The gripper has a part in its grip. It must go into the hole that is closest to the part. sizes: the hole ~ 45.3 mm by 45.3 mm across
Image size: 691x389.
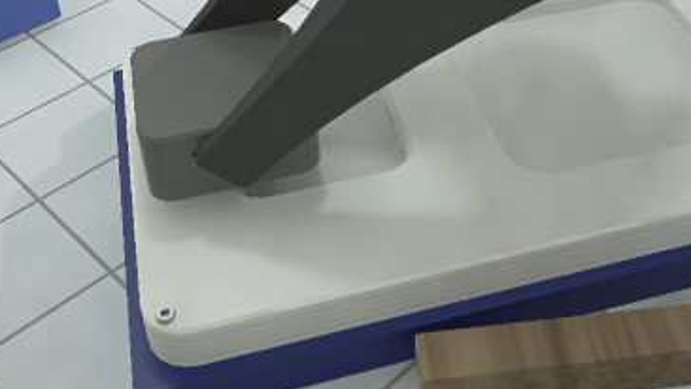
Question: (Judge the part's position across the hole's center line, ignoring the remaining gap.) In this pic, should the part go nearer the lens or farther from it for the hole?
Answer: Farther
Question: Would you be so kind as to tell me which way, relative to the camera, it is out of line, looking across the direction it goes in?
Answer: Toward the camera
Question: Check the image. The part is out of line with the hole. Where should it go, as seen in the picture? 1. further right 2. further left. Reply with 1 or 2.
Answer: 1
